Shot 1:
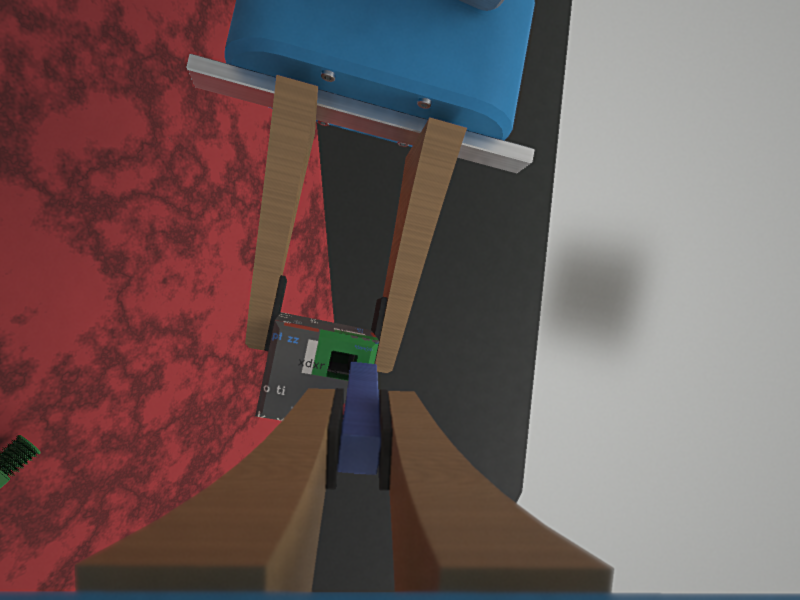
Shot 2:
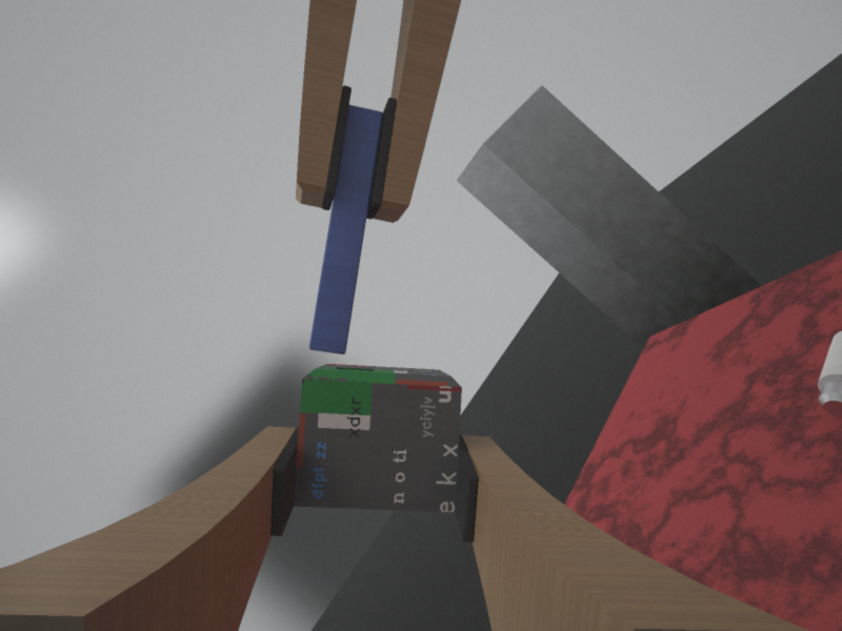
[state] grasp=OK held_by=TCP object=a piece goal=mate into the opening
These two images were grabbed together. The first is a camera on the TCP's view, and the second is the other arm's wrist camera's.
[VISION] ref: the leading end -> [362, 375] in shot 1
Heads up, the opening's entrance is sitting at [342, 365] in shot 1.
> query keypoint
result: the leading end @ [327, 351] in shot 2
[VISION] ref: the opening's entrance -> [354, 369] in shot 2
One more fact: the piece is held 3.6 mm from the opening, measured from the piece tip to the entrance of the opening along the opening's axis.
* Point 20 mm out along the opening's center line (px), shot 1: [345, 380]
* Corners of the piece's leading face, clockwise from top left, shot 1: [350, 361], [376, 364], [374, 389], [348, 386]
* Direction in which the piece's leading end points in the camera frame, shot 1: [-0.06, -0.14, 0.99]
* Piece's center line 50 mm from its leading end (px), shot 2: [359, 150]
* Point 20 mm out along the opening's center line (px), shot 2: [360, 283]
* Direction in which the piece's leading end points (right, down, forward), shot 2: [-0.14, 0.98, -0.13]
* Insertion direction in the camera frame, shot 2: [-0.06, 1.00, -0.04]
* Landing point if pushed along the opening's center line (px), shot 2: [326, 367]
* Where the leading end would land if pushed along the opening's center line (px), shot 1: [361, 372]

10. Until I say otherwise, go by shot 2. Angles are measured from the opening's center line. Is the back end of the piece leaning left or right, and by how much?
Right, 5°

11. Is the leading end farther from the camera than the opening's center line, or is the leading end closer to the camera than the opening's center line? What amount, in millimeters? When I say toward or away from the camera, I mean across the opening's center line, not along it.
Farther, 2 mm

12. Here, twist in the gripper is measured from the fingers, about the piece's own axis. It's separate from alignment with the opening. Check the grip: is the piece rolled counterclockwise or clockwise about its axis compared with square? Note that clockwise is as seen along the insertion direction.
Clockwise

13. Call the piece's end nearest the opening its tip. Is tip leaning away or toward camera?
toward

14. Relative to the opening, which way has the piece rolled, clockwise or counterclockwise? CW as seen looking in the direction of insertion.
Counterclockwise

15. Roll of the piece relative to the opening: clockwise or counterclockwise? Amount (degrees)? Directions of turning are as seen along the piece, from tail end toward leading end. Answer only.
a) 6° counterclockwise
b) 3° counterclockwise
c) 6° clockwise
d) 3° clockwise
a

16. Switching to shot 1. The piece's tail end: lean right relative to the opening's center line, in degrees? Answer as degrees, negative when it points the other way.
-6

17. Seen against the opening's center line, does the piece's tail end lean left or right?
Left
